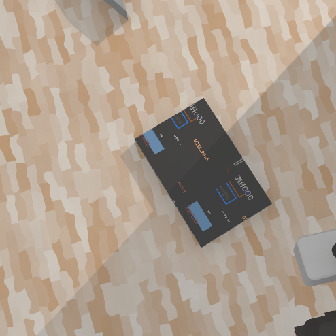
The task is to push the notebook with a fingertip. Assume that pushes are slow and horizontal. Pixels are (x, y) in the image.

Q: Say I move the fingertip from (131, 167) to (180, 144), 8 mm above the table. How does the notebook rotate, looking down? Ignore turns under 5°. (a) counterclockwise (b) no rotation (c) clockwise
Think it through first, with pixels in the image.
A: In the image, it goes mostly right.
The center of mass is at (202, 171).
The push's line passes above the center of mass.
Pushing right, above the center of mass, turns it clockwise.
Answer: c
